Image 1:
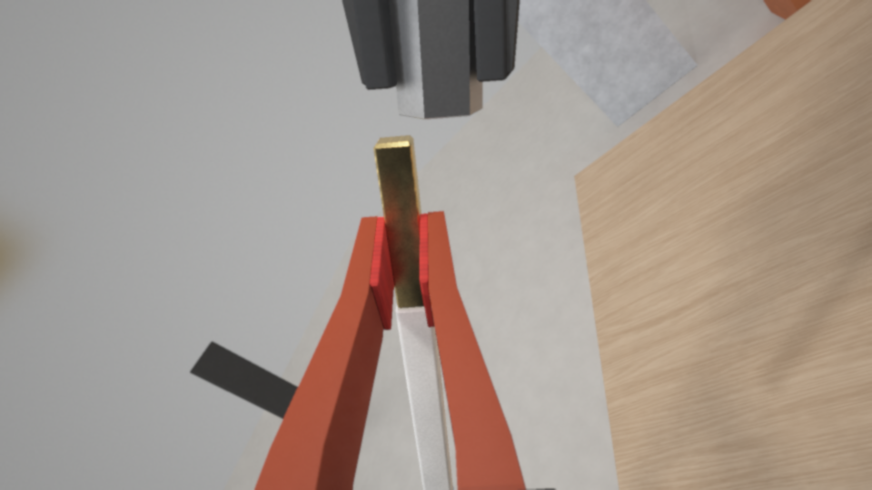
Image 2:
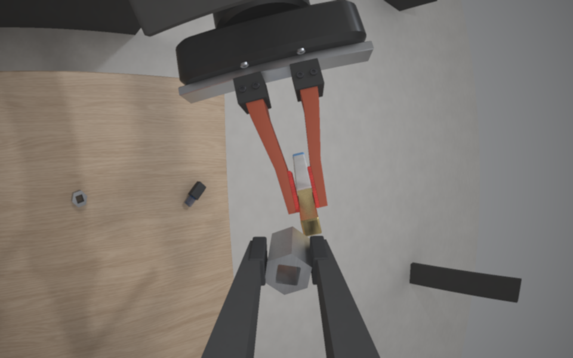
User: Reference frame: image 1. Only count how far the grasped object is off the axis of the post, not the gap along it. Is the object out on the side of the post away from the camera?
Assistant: Yes
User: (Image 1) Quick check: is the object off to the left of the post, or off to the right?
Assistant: It's off to the right.
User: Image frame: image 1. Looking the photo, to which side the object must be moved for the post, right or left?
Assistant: Left
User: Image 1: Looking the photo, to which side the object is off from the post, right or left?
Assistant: Right
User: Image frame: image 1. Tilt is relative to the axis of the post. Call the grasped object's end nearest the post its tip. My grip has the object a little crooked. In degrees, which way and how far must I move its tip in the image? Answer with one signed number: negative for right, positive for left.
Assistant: -2°
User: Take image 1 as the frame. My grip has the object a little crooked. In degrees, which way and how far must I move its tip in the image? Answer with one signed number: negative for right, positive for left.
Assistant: -2°
